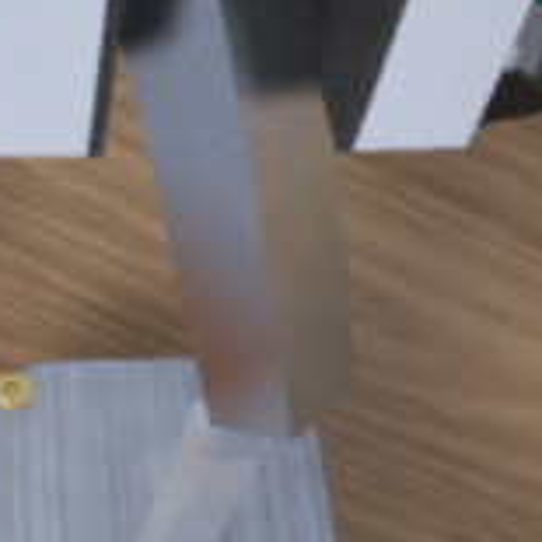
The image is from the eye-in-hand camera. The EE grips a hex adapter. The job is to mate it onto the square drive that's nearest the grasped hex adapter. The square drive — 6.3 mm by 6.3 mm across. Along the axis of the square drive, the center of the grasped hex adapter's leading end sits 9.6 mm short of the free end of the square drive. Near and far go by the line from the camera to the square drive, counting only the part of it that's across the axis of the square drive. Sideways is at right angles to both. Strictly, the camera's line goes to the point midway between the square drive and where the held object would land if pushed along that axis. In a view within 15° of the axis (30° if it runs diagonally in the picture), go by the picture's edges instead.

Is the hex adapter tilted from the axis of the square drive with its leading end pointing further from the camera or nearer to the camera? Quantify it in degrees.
nearer, 4 degrees

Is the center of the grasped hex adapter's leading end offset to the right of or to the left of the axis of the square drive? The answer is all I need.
right

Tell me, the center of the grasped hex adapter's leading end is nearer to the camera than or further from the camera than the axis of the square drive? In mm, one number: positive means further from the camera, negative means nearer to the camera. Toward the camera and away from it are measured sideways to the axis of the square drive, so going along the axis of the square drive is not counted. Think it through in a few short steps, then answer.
Leading end at (276, 379), square drive at (228, 430)
Gap along the axis ≈ 9.6 mm
Pushed straight on, it lands at (253, 425)
Its miss has a component of 14.5 px further from the camera
Scale that way ≈ 9.3 px/mm
Offset = 14.5 / 9.3 = 1.6 mm
Answer: 1.6

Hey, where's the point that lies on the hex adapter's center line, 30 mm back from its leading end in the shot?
(231, 113)

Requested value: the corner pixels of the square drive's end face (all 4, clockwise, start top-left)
(192, 402), (256, 398), (265, 458), (199, 462)
